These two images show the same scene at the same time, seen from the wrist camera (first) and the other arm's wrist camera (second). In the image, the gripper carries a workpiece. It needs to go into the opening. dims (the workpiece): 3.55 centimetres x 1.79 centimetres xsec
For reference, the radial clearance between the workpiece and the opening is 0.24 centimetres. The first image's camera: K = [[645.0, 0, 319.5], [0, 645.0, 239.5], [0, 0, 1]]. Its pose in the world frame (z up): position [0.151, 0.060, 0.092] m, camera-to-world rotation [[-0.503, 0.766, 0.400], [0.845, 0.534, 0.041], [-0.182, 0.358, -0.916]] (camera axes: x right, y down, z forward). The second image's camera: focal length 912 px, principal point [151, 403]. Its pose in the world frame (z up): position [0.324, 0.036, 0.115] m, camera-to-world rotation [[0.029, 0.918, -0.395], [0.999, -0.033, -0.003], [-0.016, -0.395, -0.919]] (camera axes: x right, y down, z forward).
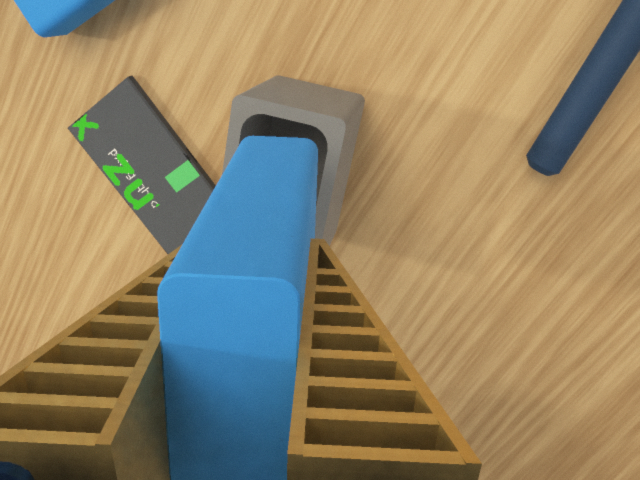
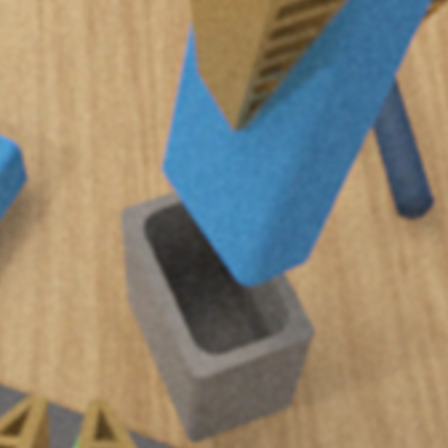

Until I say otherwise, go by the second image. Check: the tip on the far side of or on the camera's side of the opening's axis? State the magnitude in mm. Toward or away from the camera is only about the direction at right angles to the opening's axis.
4 mm to the far side

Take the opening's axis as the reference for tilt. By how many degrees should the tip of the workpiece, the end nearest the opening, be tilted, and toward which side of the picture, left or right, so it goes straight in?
8° to the right

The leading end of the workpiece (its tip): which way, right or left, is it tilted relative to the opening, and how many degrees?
Left, 8°

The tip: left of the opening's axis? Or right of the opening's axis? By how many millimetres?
3 mm right

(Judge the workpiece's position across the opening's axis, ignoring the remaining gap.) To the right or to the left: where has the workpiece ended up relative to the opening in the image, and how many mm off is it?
To the right, 3 mm

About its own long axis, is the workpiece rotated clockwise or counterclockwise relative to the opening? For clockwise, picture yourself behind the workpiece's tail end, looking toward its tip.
counterclockwise

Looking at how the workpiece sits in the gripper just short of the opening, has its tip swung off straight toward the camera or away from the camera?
Its tip has swung 4° toward the camera.

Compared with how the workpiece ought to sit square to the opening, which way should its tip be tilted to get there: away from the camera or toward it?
Away from the camera
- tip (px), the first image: [277, 210]
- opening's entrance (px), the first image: [274, 194]
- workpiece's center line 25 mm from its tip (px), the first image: [266, 254]
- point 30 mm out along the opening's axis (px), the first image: [240, 235]
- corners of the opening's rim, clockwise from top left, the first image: [244, 109], [331, 130], [302, 273], [222, 253]
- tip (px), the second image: [234, 211]
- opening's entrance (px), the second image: [214, 270]
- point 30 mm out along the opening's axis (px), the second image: [221, 189]
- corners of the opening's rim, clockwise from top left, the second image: [136, 216], [225, 186], [297, 327], [202, 362]
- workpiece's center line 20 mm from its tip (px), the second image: [255, 145]
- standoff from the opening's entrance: 17 mm
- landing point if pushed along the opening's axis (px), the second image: [229, 254]
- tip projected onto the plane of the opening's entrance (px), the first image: [293, 190]

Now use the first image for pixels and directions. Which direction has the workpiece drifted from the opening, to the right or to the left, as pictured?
It has drifted to the right.

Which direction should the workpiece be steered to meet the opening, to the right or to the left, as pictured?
It should be steered to the left.
